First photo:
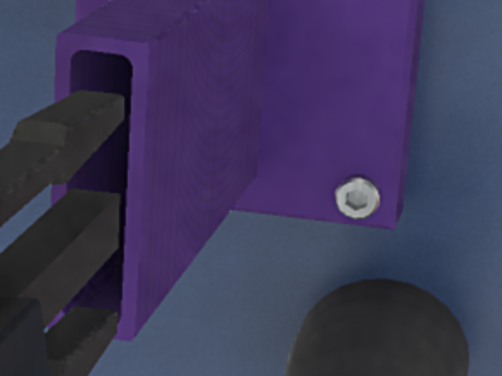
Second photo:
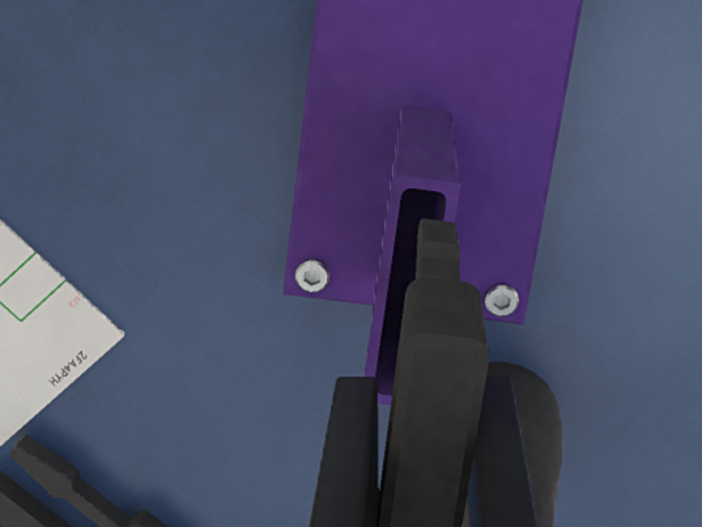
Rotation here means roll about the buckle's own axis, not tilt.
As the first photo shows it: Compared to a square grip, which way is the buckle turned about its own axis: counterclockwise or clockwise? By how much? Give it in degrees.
clockwise, 7°
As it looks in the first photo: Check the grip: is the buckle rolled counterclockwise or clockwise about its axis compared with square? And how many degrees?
clockwise, 7°
